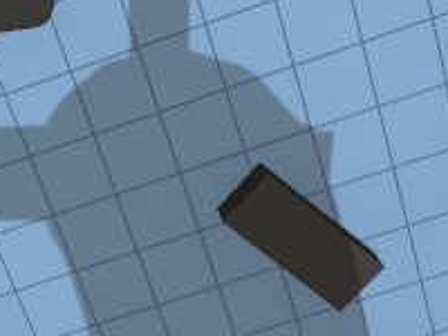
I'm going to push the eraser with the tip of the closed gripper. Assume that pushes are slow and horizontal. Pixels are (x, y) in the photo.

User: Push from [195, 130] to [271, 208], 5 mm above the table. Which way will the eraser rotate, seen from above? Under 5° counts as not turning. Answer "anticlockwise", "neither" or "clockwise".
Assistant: neither
